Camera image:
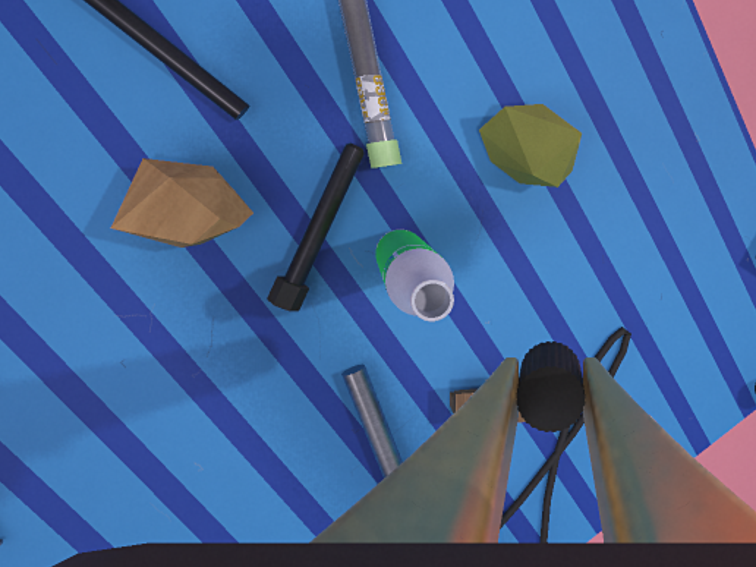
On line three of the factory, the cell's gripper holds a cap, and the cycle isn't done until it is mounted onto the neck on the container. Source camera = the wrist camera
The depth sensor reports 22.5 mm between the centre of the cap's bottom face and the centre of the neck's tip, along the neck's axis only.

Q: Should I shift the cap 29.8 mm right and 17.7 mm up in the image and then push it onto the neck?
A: No. That move goes the wrong way. Swing the cap's rear end 19° right, pivoting on its leading end. Shift the cap 29.8 mm left and 17.7 mm up in the image. Then push it straight on.
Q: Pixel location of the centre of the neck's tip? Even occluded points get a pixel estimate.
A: (432, 300)
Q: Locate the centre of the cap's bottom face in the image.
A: (550, 370)
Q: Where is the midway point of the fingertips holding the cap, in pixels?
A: (550, 385)
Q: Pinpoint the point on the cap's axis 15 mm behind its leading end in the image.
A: (550, 387)
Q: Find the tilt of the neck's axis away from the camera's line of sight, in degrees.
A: 14
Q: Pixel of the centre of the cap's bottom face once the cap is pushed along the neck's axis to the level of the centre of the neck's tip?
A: (528, 348)
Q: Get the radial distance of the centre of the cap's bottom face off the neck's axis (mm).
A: 34.7
